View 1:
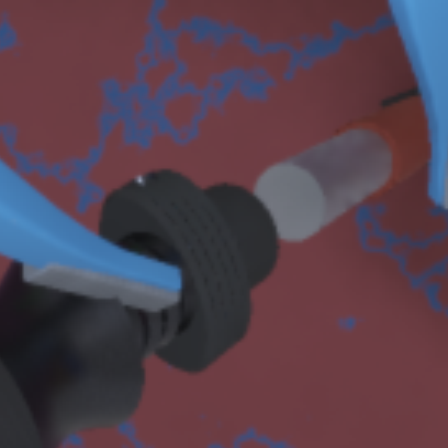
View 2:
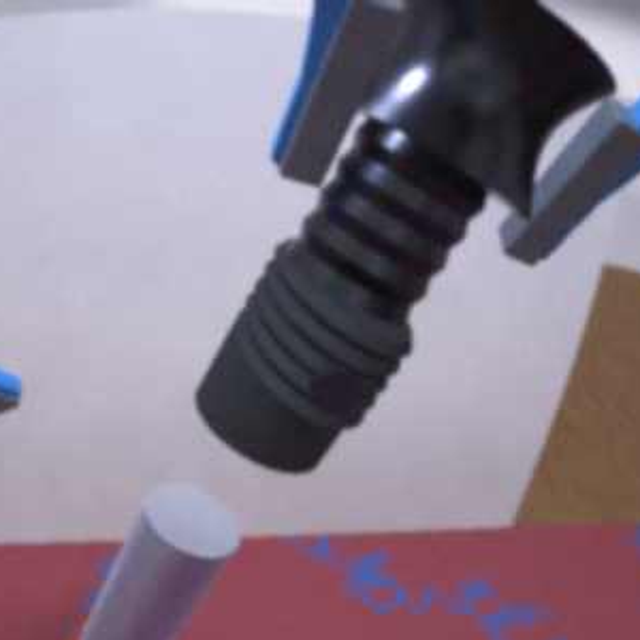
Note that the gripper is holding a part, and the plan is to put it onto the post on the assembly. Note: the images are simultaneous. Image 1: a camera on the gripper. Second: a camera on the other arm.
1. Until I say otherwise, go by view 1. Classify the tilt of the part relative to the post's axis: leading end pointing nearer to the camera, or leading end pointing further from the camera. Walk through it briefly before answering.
Leading end at [232, 236]
50 mm back along its center line: [104, 315]
If it were straight, that would be at [110, 315]
The difference has a component of 4.8 px further from the camera
At about 3.18 px/mm, that's 4.8 / 3.18 = 1.5 mm
Its tail end leans asin(1.5 / 50) = 2° that way, so its leading end points nearer to the camera
So: nearer
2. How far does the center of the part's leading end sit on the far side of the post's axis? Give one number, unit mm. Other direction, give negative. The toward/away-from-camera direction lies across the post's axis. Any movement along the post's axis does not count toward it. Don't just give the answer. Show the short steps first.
View 1: leading end at [232, 236], post at [288, 202]
View 2: leading end at [258, 425], post at [193, 518]
Let g be the gap along the axis, d the offset away from view 1's camera, and s the offset downward in view 1
s ≈ -0.2 mm
In view 1 it looks 16.8 mm out along the axis: 0.54 g + 0.84 d = 16.8
In view 2 it looks 22.5 mm out along the axis: 0.79 g + 0.26 d + 0.55 s = 22.5
Solving: g = 28.0 mm, d = 2.0 mm
So: 2.0
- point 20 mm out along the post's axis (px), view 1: [253, 223]
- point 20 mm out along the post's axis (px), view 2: [231, 450]
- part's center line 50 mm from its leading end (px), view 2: [395, 208]
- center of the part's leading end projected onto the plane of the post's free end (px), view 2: [203, 521]
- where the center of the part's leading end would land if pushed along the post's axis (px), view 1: [282, 205]
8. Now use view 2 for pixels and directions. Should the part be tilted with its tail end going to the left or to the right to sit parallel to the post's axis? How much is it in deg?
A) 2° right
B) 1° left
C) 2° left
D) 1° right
C
